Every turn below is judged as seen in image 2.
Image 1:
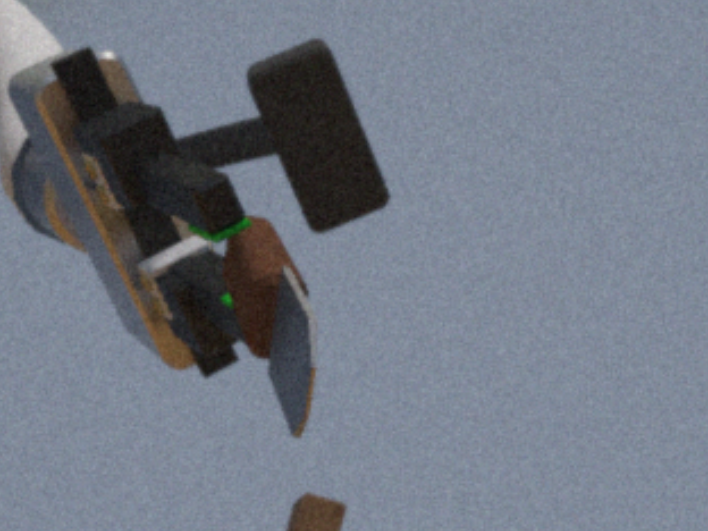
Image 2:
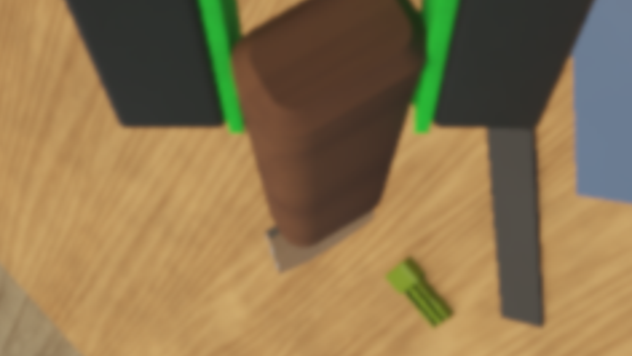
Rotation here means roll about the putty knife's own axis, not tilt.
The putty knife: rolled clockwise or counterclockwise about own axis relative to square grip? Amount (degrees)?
Counterclockwise, 31°
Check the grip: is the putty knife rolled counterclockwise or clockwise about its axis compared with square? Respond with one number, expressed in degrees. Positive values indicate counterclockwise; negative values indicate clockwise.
31
